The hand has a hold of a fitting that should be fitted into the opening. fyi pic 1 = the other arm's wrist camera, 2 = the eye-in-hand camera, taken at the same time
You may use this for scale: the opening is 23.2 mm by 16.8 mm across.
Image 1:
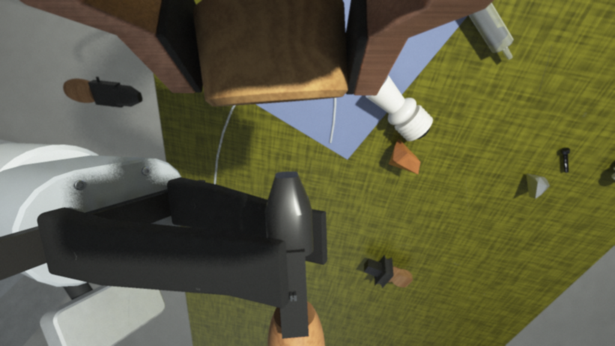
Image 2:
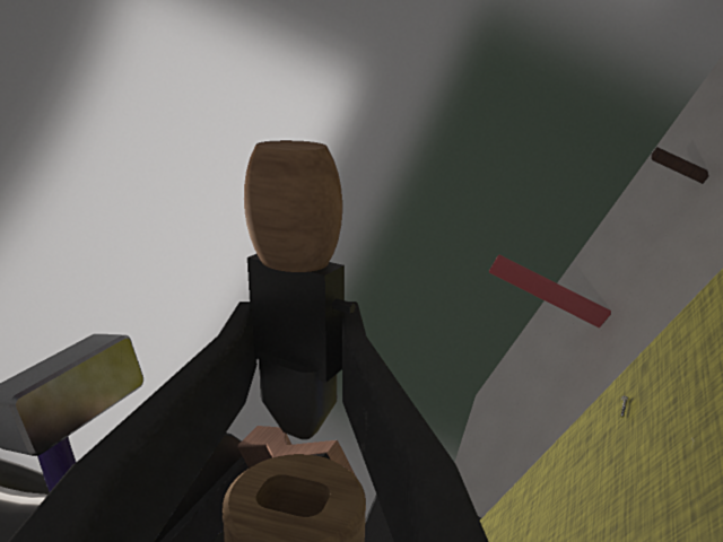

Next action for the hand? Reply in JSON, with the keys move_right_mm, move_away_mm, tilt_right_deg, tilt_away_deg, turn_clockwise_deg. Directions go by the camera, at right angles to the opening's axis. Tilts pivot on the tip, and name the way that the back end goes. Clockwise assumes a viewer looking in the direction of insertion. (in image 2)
{"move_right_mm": -2.3, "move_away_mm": 0.6, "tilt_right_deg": 1, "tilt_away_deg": 1, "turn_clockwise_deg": -15}

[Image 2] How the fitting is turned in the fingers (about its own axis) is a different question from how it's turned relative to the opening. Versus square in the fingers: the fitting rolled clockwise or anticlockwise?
clockwise

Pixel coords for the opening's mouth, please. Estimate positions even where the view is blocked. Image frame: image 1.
[277, 101]

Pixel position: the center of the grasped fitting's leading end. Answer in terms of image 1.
[286, 174]

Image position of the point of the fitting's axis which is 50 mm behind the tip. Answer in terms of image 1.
[293, 299]

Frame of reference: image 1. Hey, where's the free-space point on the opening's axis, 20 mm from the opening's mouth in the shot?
[282, 160]

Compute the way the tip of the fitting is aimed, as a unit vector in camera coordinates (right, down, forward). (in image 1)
[-0.04, -0.98, -0.21]

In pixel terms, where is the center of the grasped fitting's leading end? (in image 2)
[299, 429]

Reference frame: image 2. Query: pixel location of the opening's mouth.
[293, 494]

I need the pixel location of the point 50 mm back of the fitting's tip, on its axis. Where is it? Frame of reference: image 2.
[295, 280]

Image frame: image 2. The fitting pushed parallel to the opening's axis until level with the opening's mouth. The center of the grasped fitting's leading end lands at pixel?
[300, 495]

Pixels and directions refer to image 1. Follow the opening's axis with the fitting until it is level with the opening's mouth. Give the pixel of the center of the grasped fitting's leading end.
[280, 101]

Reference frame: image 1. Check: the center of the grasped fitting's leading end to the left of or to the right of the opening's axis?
right

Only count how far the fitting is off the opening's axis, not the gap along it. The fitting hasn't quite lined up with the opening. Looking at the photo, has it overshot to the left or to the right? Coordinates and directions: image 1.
It has overshot to the right.
